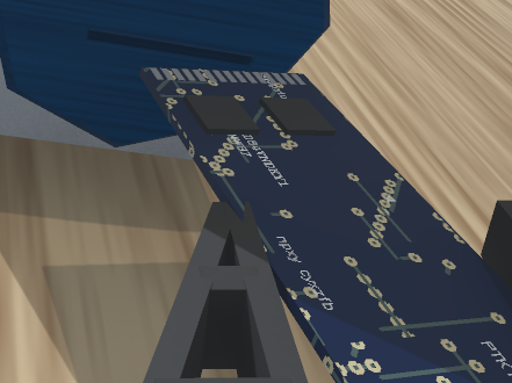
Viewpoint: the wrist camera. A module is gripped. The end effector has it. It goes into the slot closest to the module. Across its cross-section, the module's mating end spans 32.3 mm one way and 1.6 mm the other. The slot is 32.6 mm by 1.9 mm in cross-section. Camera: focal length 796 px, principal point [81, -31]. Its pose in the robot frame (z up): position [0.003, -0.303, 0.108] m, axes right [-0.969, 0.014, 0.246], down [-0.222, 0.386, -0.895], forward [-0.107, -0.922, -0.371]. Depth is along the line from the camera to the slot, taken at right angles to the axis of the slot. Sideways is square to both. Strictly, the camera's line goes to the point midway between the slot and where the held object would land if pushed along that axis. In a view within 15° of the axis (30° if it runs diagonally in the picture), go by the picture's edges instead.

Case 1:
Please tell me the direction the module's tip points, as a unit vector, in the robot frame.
[0.27, -0.96, -0.01]
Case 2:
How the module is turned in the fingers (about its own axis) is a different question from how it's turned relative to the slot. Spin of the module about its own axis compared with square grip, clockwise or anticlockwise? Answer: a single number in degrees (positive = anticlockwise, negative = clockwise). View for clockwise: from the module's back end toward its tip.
-13
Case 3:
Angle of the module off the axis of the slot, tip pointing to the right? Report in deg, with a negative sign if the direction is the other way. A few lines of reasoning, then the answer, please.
Tip at [223, 73]
50 mm back along its center line: [402, 294]
If it were straight, that would be at [346, 295]
The difference has a component of 52.4 px to the right
At about 8.4 px/mm, that's 52.4 / 8.4 = 6.2 mm
Its back end leans asin(6.2 / 50) = 7° that way, so its tip points to the left
Final answer: -7
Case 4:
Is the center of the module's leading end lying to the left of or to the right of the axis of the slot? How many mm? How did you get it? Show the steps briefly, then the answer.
Tip at [223, 73], slot at [171, 49]
Gap along the axis ≈ 11.2 mm
Pushed straight in, it lands at [206, 42]
Its miss has a component of 34.1 px to the right
Scale that way ≈ 5.34 px/mm
Offset = 34.1 / 5.34 = 6.4 mm
Final answer: Right, 6.4 mm
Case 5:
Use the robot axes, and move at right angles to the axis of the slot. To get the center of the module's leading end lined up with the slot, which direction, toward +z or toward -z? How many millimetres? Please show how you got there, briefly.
Move to the right ≈ -6.4 mm, along [-0.75, -0.09, 0.65]
Move further from the camera ≈ -1.9 mm, along [-0.65, -0.08, -0.76]
z: -6.4 × 0.65 + -1.9 × -0.76 = -2.7 mm
Final answer: -z, 2.7 mm
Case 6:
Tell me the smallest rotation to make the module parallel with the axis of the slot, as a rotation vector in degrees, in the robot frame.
[0, 0, -9]
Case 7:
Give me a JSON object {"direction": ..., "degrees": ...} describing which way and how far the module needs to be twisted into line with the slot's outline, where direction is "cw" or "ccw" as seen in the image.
{"direction": "cw", "degrees": 2}
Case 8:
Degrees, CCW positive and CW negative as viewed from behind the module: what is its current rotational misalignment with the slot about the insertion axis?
2°
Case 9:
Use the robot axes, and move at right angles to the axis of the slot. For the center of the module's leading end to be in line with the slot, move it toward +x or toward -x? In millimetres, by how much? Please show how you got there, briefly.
Move to the right ≈ -6.4 mm, along [-0.75, -0.09, 0.65]
Move further from the camera ≈ -1.9 mm, along [-0.65, -0.08, -0.76]
x: -6.4 × -0.75 + -1.9 × -0.65 = 6.0 mm
Final answer: +x, 6.0 mm
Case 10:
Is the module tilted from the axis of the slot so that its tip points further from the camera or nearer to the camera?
Nearer
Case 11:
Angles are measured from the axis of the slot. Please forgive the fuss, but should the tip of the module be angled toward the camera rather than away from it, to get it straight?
No
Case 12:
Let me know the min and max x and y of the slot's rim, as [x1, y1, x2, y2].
[87, 31, 253, 66]
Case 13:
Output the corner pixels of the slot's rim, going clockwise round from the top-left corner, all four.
[89, 31], [253, 58], [249, 66], [87, 40]
